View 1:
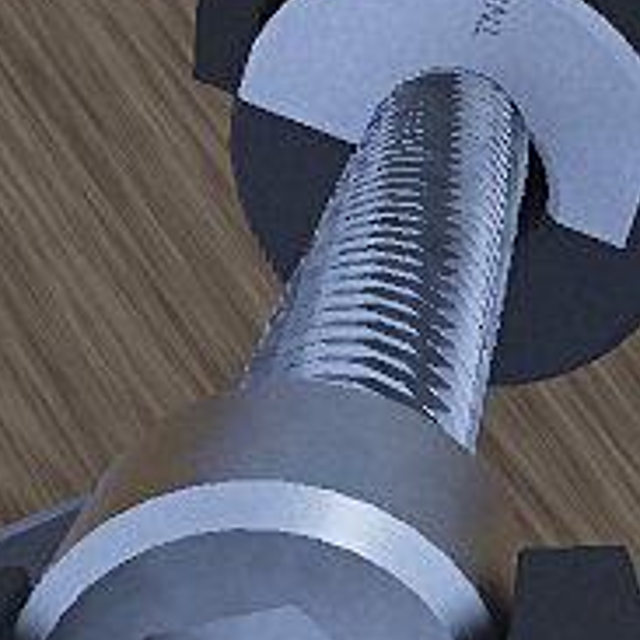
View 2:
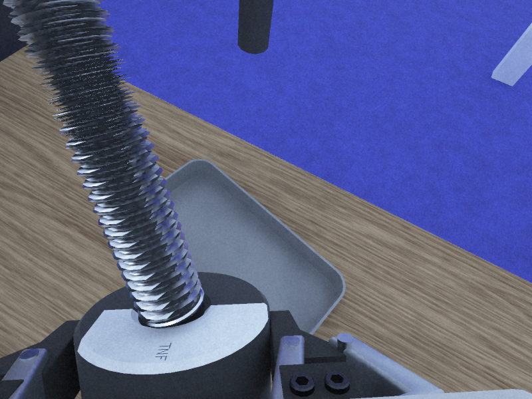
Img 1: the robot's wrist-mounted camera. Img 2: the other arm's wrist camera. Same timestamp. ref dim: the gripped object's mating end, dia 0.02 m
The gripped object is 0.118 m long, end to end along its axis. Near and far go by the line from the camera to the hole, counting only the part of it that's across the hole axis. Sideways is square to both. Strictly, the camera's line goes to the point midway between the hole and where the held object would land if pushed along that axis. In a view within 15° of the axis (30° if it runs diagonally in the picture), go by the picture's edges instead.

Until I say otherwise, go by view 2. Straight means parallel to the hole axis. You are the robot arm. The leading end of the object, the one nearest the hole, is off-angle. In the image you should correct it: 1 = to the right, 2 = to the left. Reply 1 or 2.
2
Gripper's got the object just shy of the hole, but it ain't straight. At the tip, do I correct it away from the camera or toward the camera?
Toward
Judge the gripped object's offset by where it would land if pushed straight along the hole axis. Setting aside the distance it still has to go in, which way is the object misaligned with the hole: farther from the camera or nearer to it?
Nearer
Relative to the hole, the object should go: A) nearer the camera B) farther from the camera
B
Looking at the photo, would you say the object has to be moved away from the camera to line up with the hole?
Yes
